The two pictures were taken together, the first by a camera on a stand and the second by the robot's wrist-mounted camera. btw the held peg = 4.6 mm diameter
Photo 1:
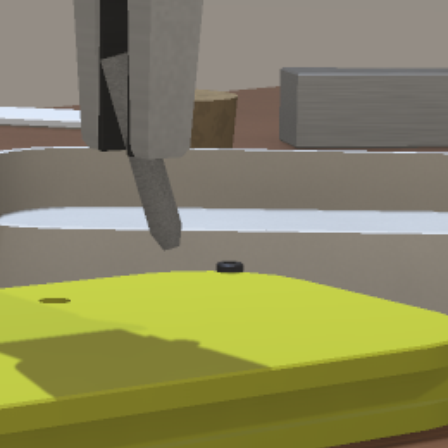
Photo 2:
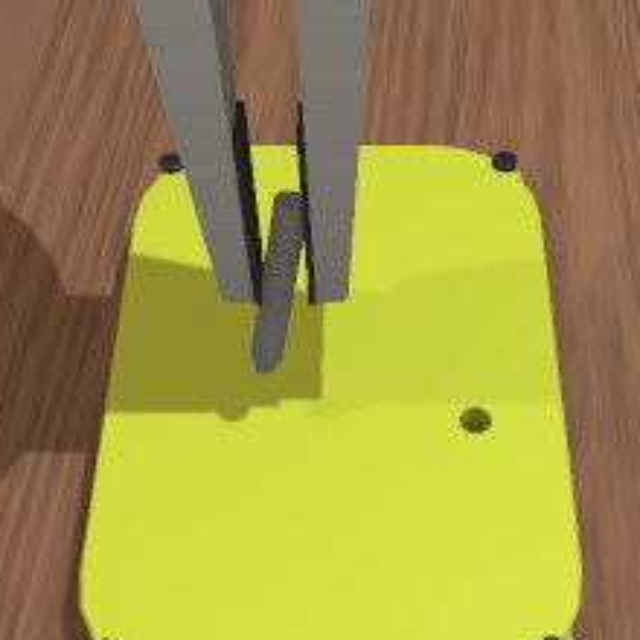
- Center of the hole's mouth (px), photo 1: (54, 300)
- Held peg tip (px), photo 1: (171, 247)
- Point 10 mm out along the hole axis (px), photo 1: (55, 236)
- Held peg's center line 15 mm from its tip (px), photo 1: (142, 146)
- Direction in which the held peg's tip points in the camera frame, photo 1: [0.26, 0.96, 0.10]
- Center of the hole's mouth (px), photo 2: (475, 420)
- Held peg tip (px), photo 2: (264, 369)
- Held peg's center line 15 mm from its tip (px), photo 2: (278, 284)
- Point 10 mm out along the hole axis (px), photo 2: (480, 380)
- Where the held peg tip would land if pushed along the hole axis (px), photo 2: (271, 419)
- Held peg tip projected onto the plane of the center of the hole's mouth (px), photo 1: (170, 334)
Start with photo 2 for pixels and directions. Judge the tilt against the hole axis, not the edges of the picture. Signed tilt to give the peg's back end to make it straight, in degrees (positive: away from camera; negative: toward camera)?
-13°
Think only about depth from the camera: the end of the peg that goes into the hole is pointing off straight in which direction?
Toward the camera
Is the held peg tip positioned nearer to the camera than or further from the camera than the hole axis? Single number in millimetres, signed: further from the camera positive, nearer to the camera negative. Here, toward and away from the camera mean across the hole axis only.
0.4
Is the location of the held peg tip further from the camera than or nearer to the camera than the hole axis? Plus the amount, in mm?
0.4 mm further
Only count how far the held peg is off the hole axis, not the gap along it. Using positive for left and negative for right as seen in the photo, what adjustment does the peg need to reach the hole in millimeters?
-31.4 mm
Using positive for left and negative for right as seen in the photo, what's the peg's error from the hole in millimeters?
+31.4 mm
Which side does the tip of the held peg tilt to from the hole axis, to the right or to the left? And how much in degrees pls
11 degrees left
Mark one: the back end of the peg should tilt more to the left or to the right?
left
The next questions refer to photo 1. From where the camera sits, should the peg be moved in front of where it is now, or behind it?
behind
